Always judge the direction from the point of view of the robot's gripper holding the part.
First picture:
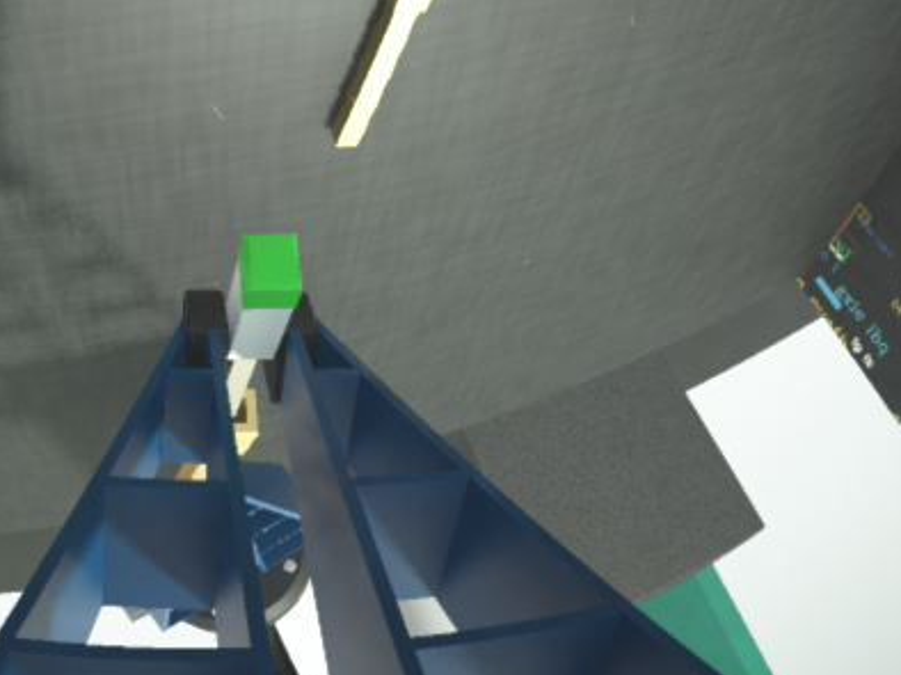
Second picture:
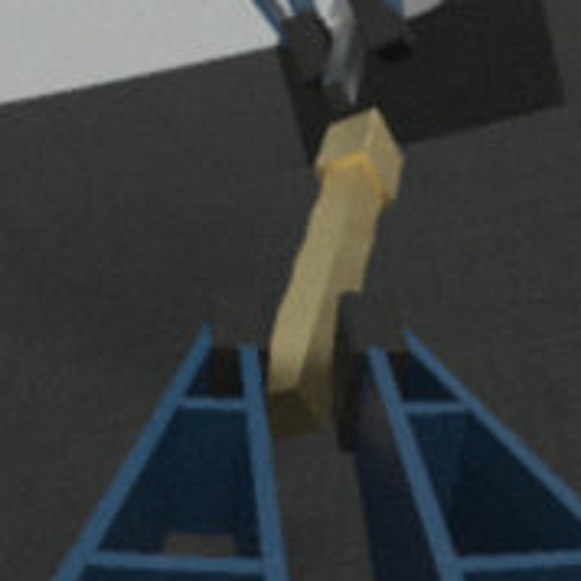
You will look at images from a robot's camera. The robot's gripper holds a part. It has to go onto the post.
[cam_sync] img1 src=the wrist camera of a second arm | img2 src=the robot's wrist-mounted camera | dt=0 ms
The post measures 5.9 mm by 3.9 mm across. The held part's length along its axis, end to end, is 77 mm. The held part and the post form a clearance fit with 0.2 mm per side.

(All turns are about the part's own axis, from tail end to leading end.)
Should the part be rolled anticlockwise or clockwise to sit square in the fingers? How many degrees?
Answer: 32° clockwise
